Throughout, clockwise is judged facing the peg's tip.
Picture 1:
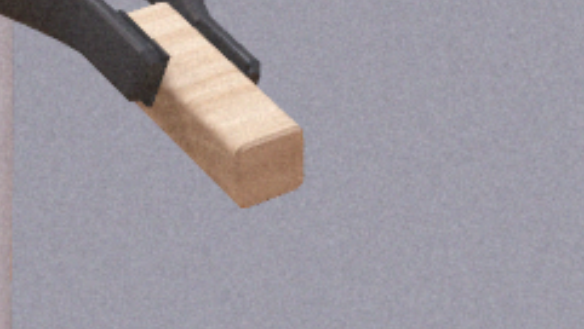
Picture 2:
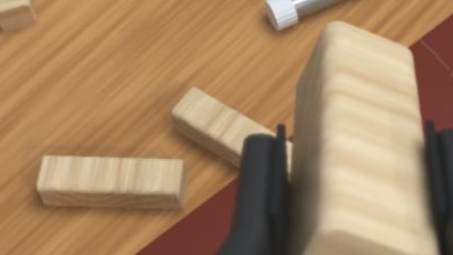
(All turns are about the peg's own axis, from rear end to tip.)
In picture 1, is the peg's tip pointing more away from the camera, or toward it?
Toward
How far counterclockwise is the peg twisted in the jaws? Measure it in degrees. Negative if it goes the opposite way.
25.3
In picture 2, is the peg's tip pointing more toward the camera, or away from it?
Away
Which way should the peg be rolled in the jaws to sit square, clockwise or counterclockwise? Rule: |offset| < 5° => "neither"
Clockwise
